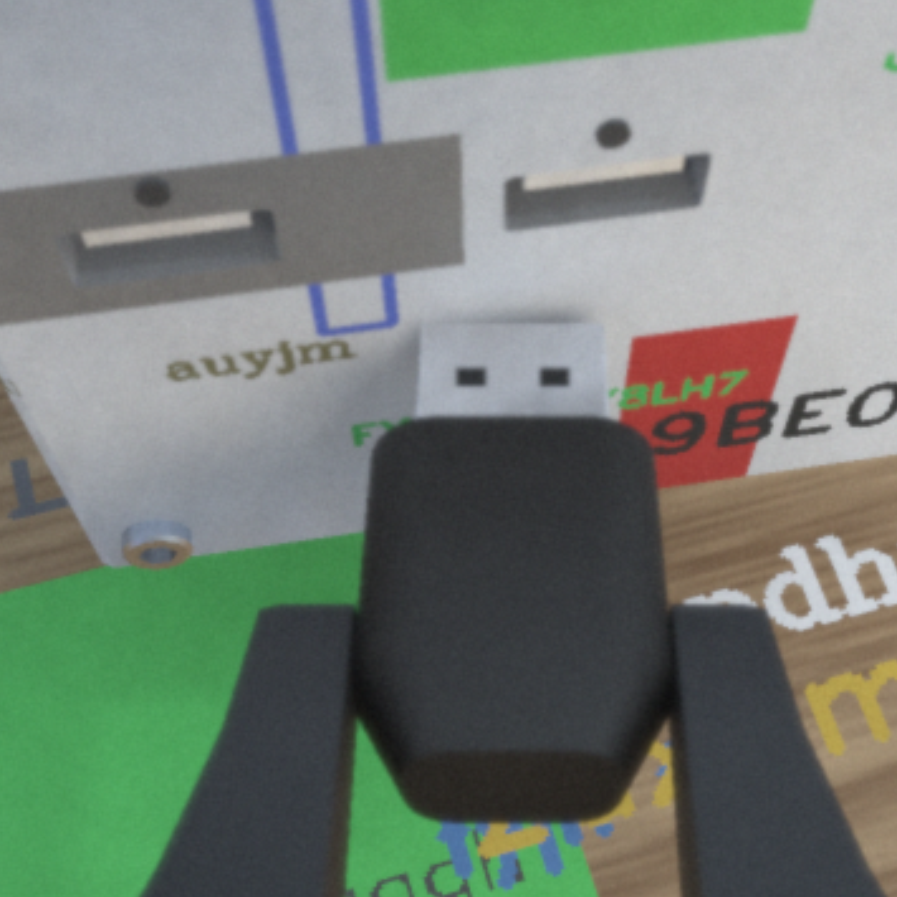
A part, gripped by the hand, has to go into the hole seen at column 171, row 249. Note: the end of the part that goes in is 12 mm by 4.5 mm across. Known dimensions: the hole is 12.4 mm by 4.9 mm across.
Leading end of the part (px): [512, 347]
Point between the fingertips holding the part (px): [512, 629]
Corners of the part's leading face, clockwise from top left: [421, 320], [604, 320], [601, 374], [424, 374]
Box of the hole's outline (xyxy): [52, 208, 282, 288]
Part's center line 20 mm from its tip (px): [512, 568]
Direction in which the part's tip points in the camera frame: [0.00, -0.78, 0.63]
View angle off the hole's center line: 51.6 degrees
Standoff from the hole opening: 1.7 mm
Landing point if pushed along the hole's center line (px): [508, 326]
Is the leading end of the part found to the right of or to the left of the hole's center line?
Right
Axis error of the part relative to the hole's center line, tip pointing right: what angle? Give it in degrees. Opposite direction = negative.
9.4
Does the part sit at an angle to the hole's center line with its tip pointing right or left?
Right
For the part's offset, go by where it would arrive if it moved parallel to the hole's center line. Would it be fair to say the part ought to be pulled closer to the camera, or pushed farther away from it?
pulled
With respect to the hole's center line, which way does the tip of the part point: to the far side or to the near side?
Far side
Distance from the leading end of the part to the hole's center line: 23.6 mm
